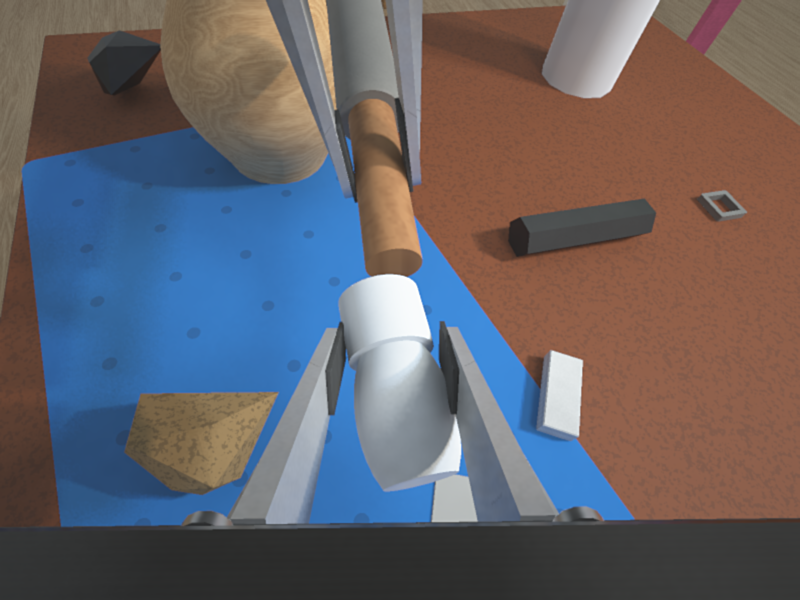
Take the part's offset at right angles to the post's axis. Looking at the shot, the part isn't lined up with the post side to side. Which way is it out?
Left
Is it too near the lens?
No
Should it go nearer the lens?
Yes
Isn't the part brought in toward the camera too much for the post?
No
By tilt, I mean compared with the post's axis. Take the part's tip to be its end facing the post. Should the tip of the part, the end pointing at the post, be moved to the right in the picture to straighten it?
Yes
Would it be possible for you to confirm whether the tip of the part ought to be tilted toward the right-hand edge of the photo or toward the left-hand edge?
It ought to be tilted toward the right-hand edge.
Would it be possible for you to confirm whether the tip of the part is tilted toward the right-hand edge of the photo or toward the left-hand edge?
It is tilted toward the left-hand edge.
